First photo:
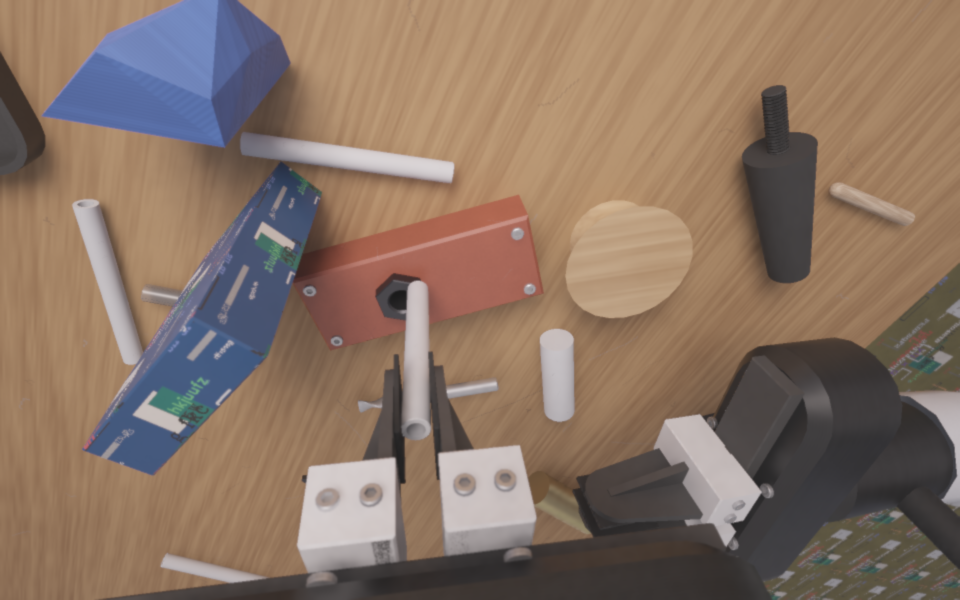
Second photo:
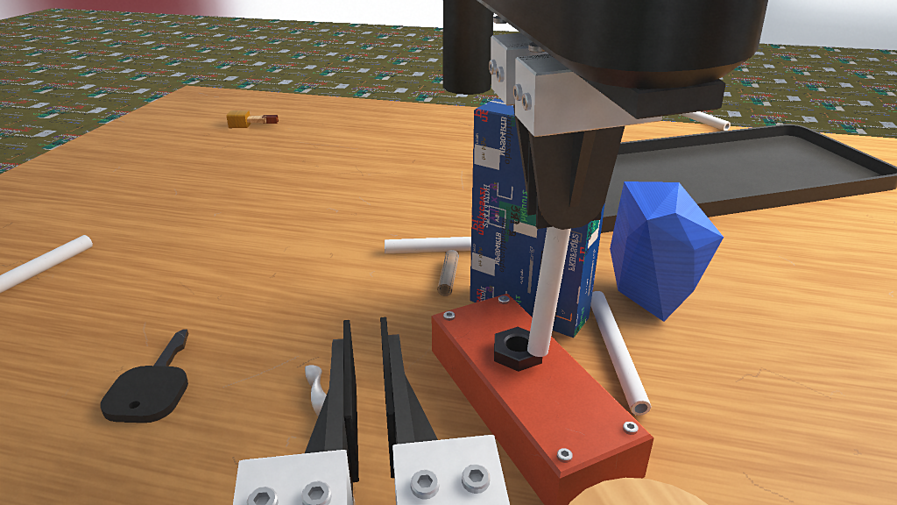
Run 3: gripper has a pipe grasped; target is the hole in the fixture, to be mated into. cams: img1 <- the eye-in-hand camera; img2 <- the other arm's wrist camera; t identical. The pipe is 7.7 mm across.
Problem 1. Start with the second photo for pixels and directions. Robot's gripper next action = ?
Swing the pipe's back end 3.8° to the left and 2.8° nearer to the camera, pivoting on its tip. Shift the pipe 7.3 mm to the left and 4.1 mm further from the camera. Then push it straight in.
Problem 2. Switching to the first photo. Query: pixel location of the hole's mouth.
(401, 301)
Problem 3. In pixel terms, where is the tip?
(418, 289)
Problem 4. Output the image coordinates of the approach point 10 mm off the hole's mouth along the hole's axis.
(401, 317)
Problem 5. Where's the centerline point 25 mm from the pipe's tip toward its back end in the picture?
(417, 326)
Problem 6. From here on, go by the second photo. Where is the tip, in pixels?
(537, 350)
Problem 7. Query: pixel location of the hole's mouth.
(518, 342)
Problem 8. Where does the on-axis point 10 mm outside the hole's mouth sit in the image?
(520, 320)
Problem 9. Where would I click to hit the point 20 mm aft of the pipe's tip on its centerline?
(545, 304)
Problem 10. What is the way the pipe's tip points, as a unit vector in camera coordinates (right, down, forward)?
[-0.07, 0.88, 0.47]
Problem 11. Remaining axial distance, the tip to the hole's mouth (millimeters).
0.5 mm
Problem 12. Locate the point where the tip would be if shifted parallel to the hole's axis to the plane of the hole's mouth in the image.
(537, 351)
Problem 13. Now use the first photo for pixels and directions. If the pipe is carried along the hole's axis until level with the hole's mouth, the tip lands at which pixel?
(418, 289)
